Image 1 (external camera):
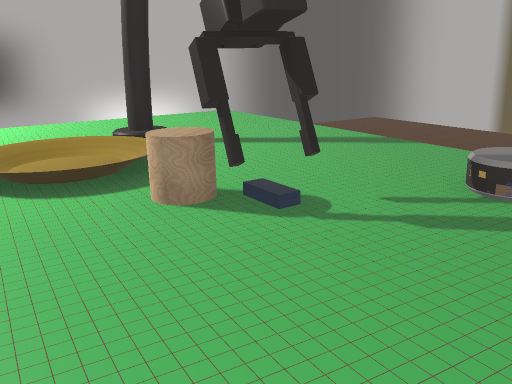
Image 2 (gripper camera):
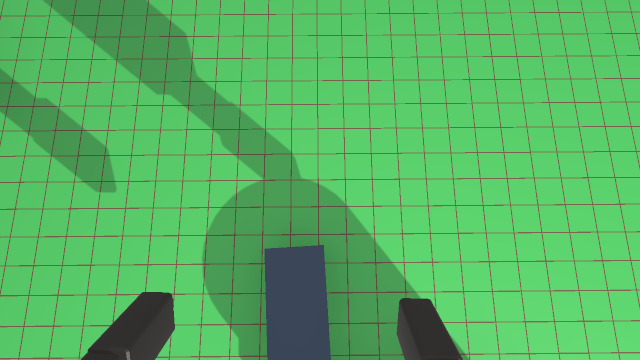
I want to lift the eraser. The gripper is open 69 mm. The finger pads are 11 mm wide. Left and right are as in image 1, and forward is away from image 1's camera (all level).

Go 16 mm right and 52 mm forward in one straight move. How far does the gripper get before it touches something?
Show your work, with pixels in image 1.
Path of the gripper's tip: (276, 159) to (290, 148)
Height above the table: 39 mm to 39 mm
Nothing is in the way.
Answer: All the way
